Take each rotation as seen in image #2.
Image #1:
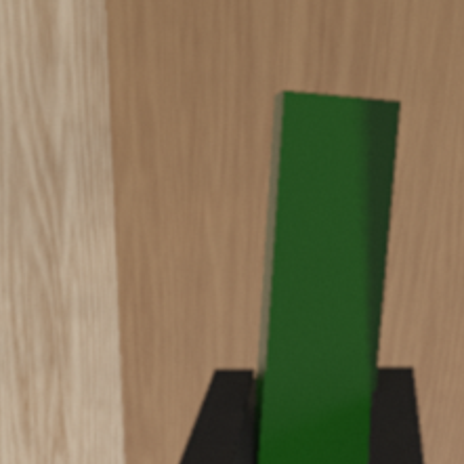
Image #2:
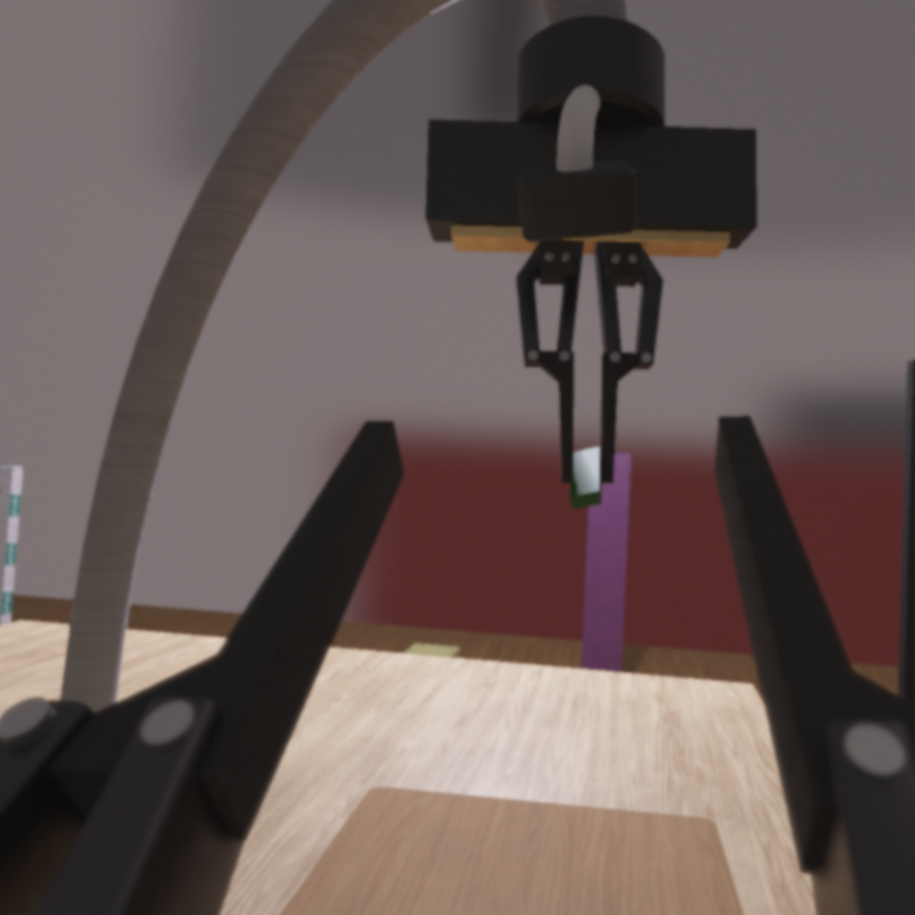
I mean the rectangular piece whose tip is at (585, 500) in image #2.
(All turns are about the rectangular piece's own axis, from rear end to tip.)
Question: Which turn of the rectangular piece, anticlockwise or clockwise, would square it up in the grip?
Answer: Clockwise
